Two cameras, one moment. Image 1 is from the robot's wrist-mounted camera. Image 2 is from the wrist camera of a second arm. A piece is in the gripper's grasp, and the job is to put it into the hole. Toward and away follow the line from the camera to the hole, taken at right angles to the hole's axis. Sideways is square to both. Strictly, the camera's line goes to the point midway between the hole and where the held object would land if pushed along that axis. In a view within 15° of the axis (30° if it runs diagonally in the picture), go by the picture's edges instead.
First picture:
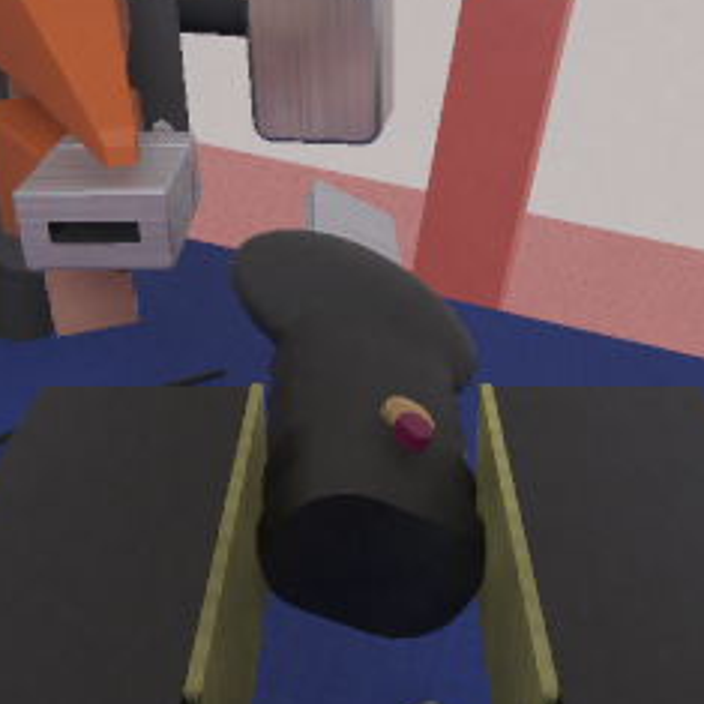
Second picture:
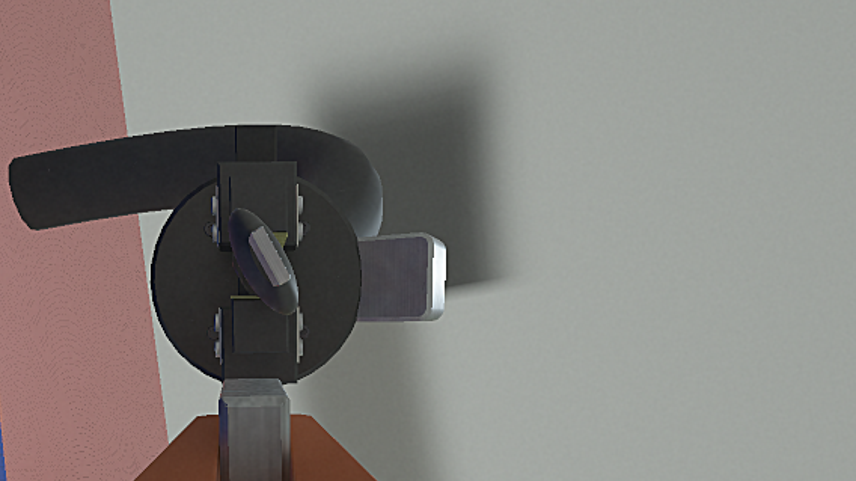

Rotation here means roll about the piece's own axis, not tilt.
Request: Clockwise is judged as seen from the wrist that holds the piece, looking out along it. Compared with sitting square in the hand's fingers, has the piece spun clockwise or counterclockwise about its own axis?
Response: Clockwise
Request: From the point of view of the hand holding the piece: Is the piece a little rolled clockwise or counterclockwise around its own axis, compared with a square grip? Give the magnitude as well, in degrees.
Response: 29° clockwise
